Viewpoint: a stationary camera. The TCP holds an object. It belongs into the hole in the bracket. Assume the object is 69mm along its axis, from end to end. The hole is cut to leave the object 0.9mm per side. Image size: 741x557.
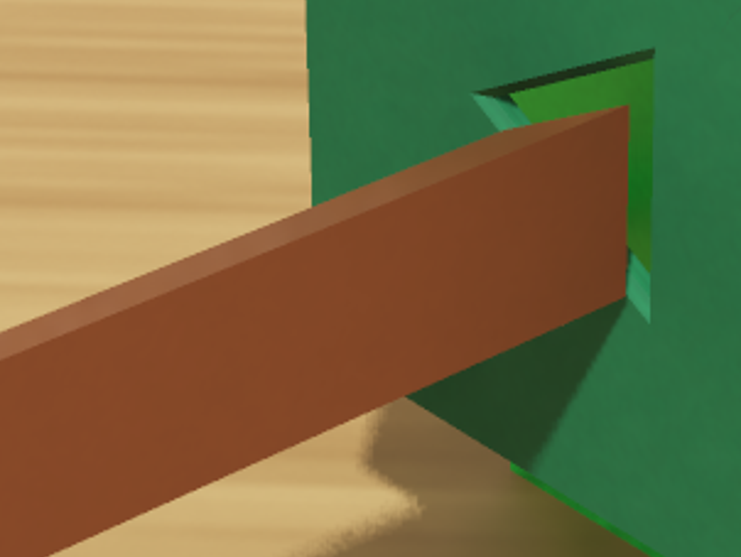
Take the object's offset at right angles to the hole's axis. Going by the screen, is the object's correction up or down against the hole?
The correction is up on the screen.
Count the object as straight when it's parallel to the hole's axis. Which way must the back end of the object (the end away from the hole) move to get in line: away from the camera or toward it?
Toward it
